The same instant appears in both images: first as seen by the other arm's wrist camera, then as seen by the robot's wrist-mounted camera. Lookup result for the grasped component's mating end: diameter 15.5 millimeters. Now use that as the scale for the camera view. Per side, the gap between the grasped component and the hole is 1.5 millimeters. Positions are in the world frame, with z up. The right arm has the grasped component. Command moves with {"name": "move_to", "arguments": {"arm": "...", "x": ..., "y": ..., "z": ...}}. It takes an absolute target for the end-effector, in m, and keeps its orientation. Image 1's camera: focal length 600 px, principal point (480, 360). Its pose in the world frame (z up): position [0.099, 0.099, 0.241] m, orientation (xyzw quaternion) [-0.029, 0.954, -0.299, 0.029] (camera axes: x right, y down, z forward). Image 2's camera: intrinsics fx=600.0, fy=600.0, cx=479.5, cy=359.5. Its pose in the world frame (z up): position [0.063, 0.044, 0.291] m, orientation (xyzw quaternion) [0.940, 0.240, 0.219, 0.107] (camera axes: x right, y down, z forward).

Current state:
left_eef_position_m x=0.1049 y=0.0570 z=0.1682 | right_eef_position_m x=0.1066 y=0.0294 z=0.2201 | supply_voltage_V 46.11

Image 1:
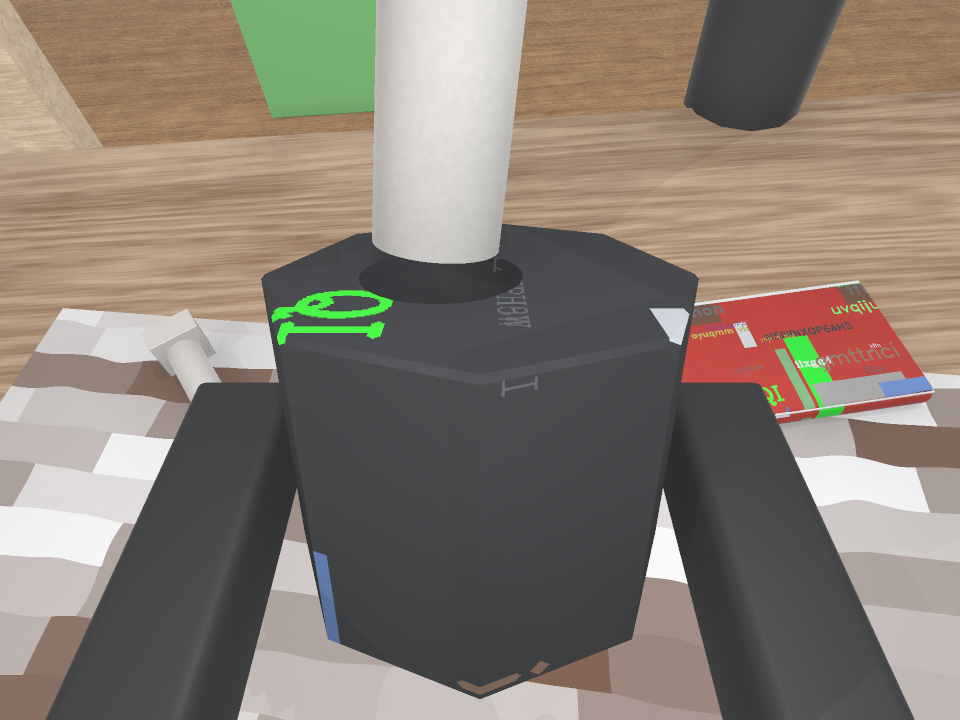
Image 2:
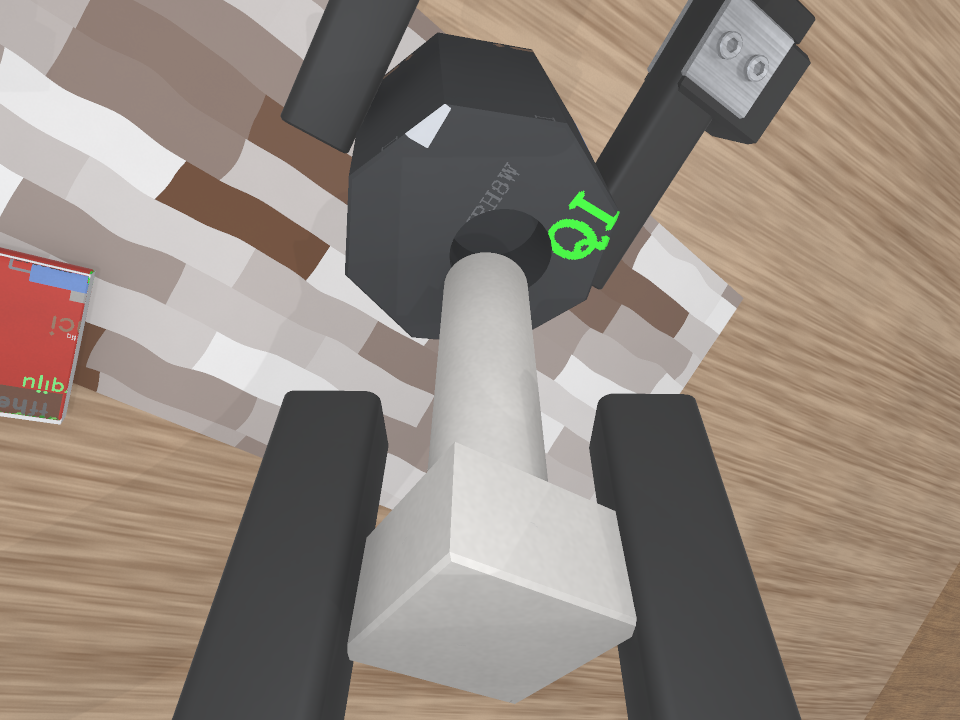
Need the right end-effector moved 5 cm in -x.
{"name": "move_to", "arguments": {"arm": "right", "x": 0.0566, "y": 0.0294, "z": 0.2201}}

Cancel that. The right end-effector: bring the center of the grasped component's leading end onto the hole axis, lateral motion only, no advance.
{"name": "move_to", "arguments": {"arm": "right", "x": 0.1051, "y": 0.0352, "z": 0.2232}}
